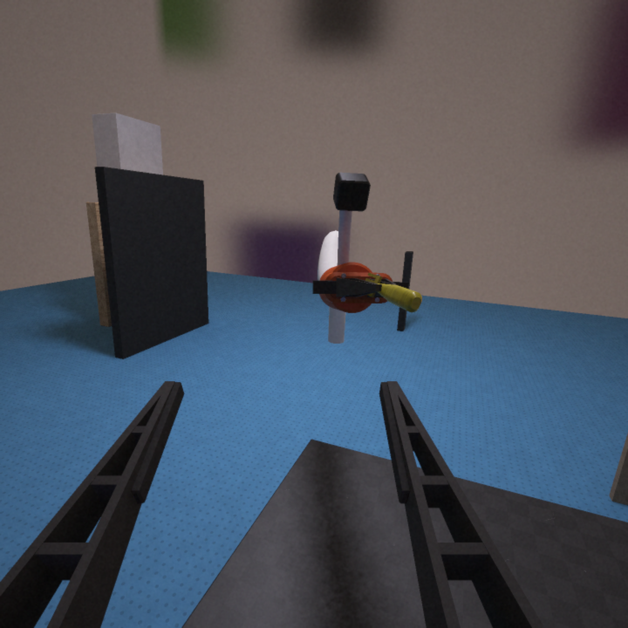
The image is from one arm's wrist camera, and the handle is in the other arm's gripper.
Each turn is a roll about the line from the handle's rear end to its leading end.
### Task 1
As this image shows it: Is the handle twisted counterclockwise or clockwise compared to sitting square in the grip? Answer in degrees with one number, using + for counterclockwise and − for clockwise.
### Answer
-21
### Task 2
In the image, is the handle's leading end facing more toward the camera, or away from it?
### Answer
toward
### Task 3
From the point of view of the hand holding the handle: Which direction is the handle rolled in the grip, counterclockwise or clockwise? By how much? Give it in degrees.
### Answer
counterclockwise, 21°
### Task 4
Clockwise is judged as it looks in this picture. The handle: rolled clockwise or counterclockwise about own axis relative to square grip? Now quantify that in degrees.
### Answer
clockwise, 21°
